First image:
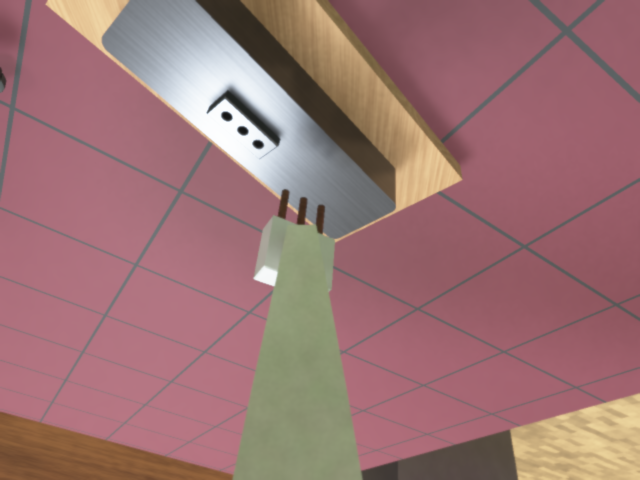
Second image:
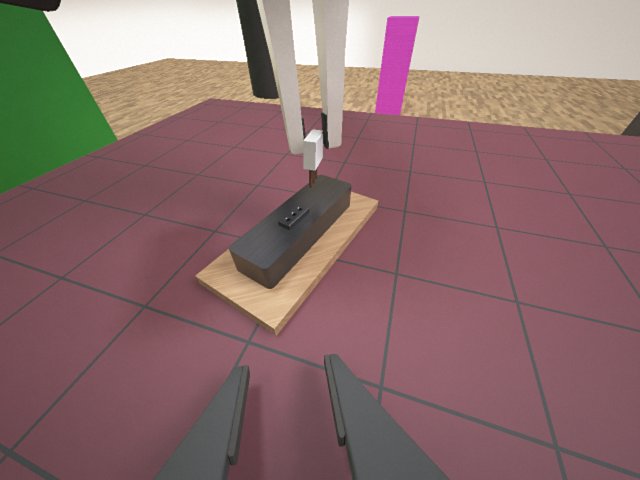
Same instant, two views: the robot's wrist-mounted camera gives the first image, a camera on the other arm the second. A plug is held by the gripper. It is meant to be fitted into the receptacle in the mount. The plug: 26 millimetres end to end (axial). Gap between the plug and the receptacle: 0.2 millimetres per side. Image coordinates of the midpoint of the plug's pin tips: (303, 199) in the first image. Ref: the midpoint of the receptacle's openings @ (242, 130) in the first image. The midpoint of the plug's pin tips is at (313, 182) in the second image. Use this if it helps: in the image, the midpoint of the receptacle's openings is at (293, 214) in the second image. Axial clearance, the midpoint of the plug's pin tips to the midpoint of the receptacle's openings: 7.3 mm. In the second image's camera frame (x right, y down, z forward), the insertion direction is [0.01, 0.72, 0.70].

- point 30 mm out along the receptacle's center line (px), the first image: (211, 220)
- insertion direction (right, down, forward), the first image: [0.10, -0.75, 0.65]
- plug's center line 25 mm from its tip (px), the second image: (314, 136)
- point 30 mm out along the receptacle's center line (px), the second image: (288, 159)
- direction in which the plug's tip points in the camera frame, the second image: [-0.04, 0.75, 0.67]
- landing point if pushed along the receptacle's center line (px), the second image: (313, 193)
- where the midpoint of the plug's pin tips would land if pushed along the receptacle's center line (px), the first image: (307, 180)

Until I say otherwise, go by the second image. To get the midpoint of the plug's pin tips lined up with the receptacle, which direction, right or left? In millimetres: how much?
left, 11.4 mm

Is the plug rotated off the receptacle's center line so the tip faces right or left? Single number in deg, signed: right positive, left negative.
-3.0

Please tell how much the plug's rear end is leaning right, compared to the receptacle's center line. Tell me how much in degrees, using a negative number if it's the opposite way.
+3.0

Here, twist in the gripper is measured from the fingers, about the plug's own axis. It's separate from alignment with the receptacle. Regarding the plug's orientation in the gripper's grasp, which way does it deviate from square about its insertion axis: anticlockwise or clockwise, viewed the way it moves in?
Clockwise

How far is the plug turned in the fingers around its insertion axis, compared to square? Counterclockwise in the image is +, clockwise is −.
-29.2°

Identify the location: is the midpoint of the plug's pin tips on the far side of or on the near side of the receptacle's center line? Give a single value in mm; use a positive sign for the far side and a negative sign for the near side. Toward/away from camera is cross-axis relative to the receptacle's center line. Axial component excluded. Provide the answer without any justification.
+17.8

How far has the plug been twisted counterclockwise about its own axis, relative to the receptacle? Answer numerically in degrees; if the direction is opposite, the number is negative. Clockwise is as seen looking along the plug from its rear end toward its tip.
+19.2

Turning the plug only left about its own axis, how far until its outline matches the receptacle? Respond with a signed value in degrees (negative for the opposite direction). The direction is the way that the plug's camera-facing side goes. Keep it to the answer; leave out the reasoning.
+19.2

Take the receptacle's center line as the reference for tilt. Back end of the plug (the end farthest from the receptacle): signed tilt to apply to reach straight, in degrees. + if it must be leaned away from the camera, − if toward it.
-2.2°

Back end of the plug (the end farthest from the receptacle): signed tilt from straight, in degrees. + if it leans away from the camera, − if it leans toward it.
2.2°

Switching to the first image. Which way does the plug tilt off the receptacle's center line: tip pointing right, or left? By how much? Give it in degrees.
left, 2.4°

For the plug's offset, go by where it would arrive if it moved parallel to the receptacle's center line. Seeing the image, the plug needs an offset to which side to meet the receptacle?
The left

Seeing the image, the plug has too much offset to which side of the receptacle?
The right

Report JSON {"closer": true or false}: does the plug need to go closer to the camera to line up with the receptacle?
{"closer": true}

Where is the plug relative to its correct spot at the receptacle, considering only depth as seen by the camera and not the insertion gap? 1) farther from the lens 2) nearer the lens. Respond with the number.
1
